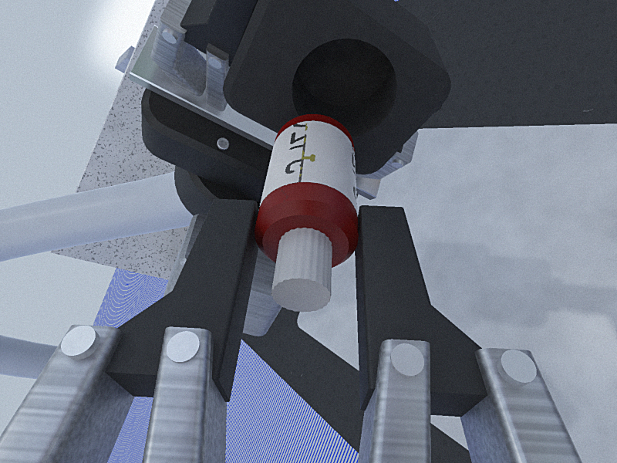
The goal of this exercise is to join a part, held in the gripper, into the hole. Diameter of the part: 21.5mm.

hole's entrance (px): (343, 93)
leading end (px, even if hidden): (314, 147)
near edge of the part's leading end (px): (314, 117)
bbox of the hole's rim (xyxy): [292, 38, 397, 138]
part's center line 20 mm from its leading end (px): (310, 194)
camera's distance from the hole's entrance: 9.9 cm
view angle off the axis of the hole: 28 degrees
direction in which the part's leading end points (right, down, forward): [0.06, -0.72, 0.69]
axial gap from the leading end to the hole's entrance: 5.1 mm
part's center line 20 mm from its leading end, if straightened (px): (310, 197)
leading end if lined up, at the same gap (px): (343, 104)
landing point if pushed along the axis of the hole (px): (315, 136)

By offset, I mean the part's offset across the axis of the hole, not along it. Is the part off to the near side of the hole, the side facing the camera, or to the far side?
far

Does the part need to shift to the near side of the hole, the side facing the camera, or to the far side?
near

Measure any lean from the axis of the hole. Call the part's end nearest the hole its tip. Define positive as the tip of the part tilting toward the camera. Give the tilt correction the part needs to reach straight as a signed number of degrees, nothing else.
3

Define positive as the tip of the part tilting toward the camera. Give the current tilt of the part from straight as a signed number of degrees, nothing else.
-3

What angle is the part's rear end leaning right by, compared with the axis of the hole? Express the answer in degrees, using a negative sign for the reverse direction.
0

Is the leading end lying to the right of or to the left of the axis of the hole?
left

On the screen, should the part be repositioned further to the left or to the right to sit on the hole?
It should be repositioned further to the right.
